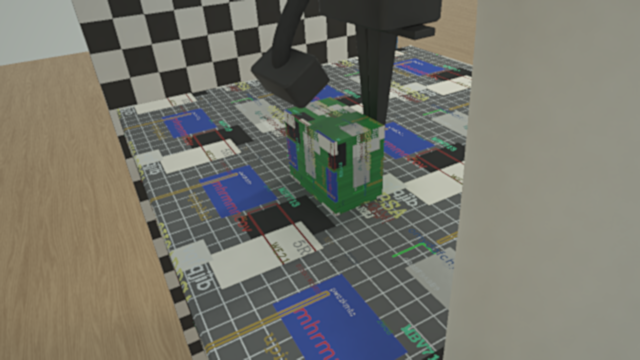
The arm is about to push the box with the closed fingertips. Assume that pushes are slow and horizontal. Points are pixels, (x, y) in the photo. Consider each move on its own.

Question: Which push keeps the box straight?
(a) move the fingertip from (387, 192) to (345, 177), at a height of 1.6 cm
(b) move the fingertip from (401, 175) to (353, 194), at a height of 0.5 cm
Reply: (a)

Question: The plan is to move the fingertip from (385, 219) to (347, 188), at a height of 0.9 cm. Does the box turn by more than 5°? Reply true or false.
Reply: false

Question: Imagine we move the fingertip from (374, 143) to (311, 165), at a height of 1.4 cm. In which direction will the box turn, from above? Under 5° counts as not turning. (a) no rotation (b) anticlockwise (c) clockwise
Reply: b

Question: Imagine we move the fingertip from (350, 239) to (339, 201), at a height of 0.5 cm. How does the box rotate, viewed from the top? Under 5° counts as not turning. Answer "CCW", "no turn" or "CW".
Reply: no turn

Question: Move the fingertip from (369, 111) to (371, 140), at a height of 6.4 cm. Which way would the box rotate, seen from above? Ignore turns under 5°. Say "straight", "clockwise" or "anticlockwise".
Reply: clockwise

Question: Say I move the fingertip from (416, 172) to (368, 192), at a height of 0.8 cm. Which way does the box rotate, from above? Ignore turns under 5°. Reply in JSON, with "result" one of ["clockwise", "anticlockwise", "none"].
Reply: {"result": "clockwise"}

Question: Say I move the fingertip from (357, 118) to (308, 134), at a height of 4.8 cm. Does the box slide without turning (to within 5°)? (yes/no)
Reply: no

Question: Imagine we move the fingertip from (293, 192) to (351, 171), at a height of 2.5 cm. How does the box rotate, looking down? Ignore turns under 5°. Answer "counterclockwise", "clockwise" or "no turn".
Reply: counterclockwise

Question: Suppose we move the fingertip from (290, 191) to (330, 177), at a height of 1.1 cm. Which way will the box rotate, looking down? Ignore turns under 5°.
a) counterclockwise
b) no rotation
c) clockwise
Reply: b

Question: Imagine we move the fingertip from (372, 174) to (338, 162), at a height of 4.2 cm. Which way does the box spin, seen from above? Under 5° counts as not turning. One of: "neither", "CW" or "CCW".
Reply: CW
